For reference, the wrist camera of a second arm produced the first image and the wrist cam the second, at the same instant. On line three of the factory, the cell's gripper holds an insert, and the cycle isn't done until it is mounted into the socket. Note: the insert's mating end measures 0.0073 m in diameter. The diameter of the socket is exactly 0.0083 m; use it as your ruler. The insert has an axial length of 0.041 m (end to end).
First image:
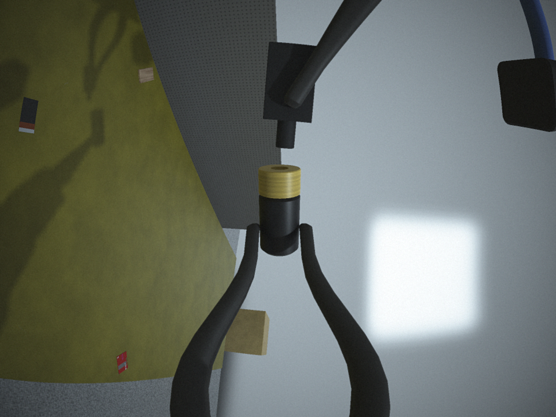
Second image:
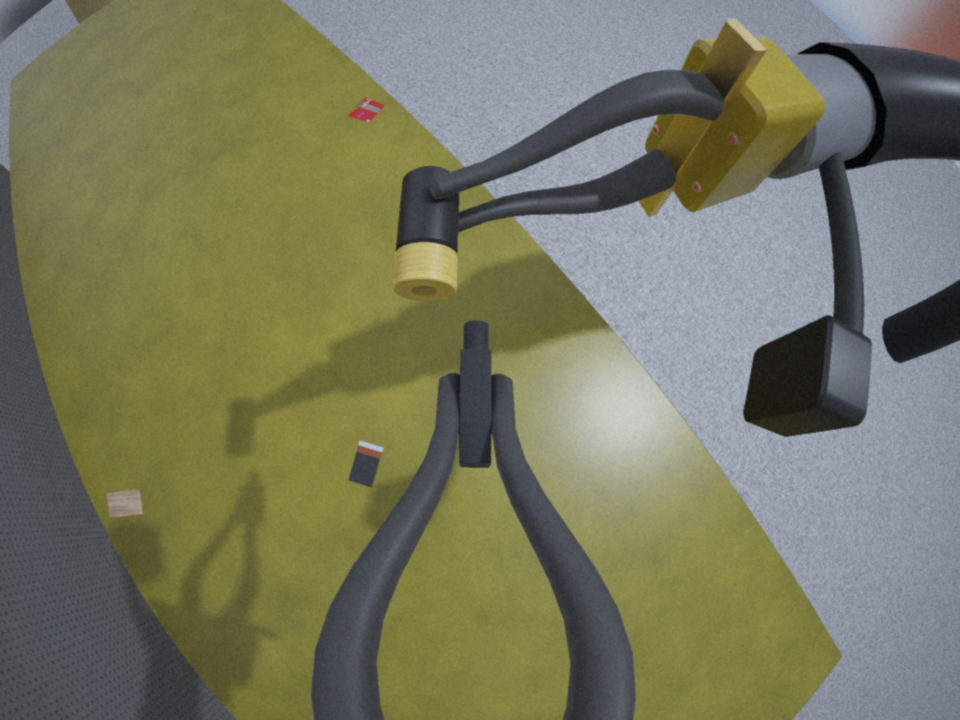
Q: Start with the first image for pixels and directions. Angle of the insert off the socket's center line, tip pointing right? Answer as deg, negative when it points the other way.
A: -4.4
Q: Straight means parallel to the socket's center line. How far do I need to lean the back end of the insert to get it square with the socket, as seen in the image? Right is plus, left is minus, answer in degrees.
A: -4.4°
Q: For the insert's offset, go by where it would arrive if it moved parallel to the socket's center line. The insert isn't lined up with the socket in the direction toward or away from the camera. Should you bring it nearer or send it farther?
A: Farther
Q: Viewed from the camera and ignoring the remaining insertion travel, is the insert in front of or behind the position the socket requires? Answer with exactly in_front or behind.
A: in_front
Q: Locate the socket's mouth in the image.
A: (279, 168)
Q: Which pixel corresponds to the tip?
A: (284, 147)
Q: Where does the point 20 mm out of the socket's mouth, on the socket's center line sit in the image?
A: (279, 124)
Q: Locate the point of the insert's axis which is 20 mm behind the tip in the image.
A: (288, 96)
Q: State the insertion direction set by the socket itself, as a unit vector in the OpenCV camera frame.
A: [0.00, 0.94, 0.34]
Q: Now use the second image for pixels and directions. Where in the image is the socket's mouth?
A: (424, 291)
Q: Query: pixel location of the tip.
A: (476, 324)
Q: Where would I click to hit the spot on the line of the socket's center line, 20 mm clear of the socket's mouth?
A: (421, 354)
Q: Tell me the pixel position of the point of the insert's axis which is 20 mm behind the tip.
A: (475, 391)
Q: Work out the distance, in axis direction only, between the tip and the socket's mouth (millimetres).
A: 11
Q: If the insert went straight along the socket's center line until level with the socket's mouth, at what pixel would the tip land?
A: (476, 289)
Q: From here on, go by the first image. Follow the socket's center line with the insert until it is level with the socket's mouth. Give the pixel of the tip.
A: (284, 175)
